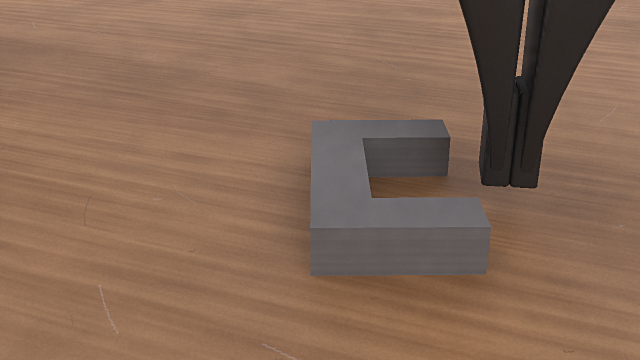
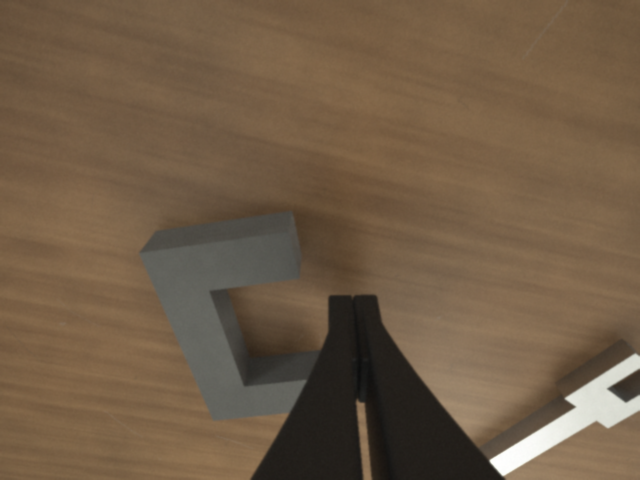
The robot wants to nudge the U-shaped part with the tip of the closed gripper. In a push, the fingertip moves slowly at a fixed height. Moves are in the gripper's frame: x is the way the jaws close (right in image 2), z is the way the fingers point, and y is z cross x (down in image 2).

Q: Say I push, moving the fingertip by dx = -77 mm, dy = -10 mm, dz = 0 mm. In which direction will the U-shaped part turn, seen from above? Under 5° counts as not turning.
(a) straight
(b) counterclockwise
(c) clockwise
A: b

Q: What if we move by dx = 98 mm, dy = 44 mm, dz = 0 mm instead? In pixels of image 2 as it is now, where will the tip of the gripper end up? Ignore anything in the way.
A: (584, 397)

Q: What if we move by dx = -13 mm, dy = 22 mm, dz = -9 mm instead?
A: (315, 377)
